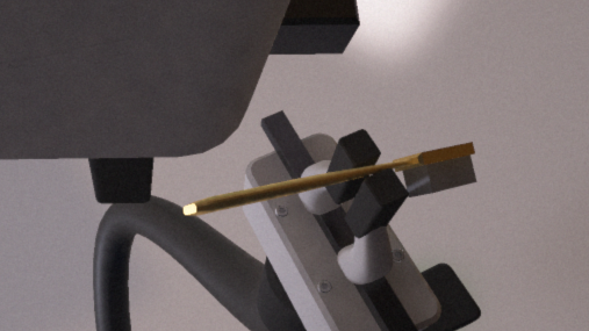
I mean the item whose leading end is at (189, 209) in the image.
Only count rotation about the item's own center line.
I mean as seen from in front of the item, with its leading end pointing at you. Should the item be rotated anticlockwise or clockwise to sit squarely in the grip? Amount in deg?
Anticlockwise, 25 degrees
